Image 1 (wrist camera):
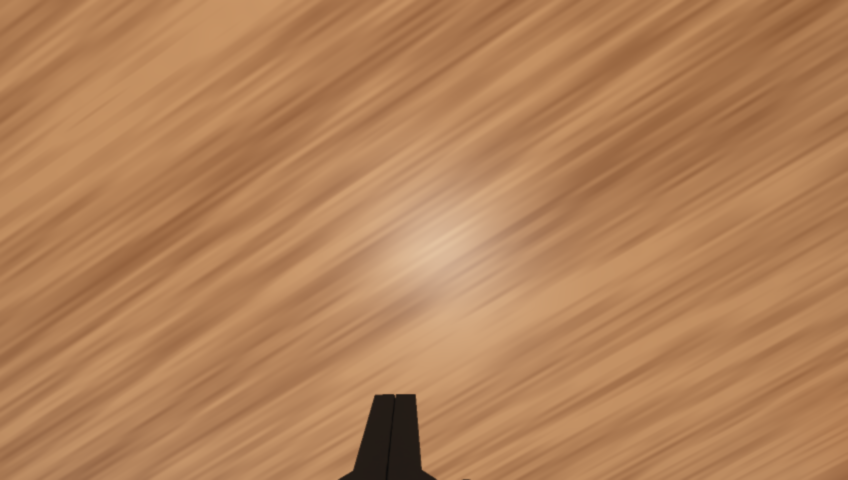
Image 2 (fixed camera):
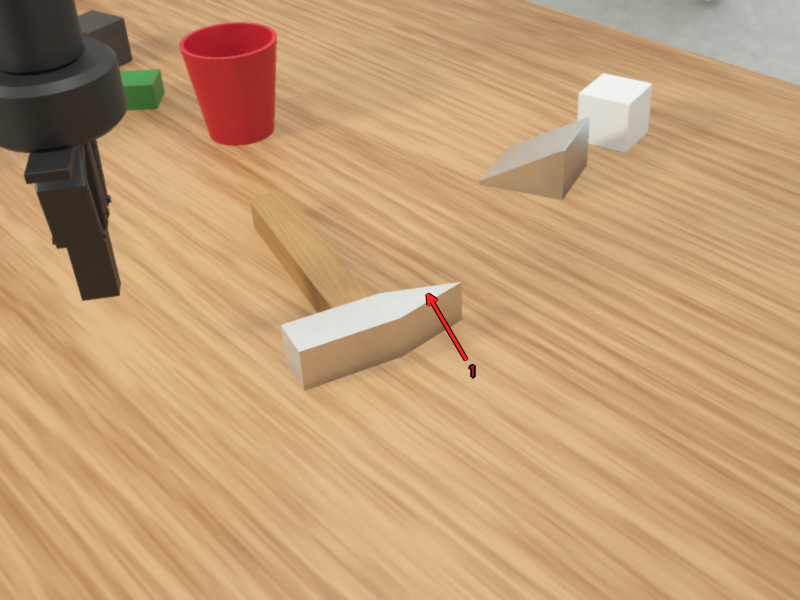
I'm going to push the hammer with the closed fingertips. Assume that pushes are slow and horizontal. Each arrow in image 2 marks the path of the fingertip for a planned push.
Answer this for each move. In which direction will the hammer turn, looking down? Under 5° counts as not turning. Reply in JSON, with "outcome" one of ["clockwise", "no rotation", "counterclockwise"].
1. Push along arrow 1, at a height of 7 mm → {"outcome": "counterclockwise"}
